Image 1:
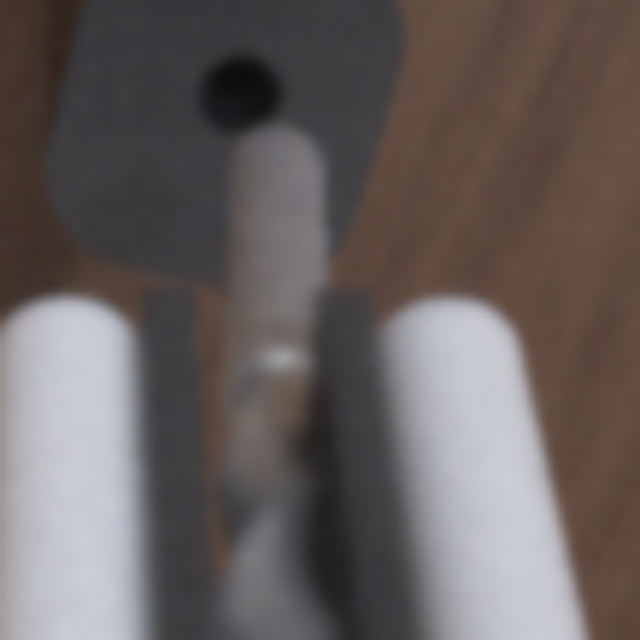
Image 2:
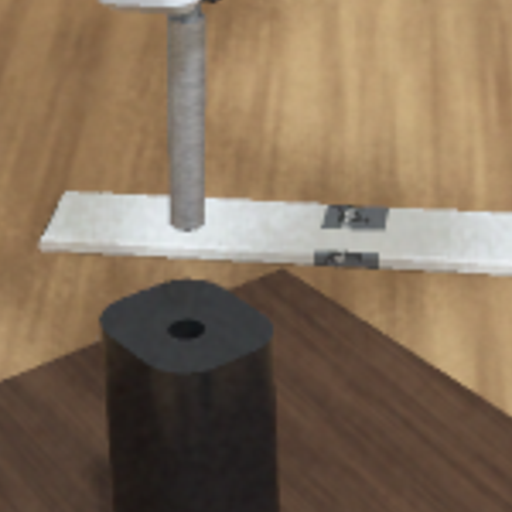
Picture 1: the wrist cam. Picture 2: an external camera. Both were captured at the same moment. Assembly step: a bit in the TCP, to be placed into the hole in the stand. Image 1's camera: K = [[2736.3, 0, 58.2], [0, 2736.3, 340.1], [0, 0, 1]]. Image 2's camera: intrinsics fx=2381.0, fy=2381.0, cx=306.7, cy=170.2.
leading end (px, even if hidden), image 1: (275, 166)
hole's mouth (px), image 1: (240, 95)
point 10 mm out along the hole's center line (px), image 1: (253, 163)
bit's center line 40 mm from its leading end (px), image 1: (277, 594)
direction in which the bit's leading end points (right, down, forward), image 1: [0.07, -0.41, 0.91]
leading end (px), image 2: (186, 225)
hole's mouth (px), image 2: (186, 329)
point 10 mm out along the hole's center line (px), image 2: (182, 255)
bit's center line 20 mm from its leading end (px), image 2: (186, 61)
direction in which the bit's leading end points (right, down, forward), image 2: [-0.02, 0.91, 0.42]
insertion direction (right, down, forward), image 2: [0.02, 0.88, 0.47]
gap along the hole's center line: 14.9 mm
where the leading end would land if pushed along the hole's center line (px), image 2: (192, 336)
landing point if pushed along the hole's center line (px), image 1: (254, 65)

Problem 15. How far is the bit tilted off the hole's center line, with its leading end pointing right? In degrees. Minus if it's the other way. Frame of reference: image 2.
-3

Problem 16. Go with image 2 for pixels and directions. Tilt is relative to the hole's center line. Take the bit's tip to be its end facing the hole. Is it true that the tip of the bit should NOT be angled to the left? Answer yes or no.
yes

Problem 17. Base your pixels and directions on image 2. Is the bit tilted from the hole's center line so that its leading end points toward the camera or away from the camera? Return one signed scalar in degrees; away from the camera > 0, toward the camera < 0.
-3

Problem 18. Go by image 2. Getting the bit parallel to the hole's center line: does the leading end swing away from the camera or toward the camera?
away

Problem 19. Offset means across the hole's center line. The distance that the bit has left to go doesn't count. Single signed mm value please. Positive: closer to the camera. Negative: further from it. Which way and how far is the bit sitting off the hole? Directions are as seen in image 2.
1.6

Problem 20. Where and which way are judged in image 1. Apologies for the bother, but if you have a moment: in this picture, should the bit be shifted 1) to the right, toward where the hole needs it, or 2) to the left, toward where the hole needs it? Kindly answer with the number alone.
2

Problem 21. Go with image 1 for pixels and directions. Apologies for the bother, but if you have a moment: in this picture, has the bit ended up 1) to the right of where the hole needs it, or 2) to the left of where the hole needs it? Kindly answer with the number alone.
1

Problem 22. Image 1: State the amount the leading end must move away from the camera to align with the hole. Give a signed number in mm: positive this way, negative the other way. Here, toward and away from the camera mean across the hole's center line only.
1.4

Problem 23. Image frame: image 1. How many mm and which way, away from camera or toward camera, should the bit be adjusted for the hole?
1.4 mm away from the camera.
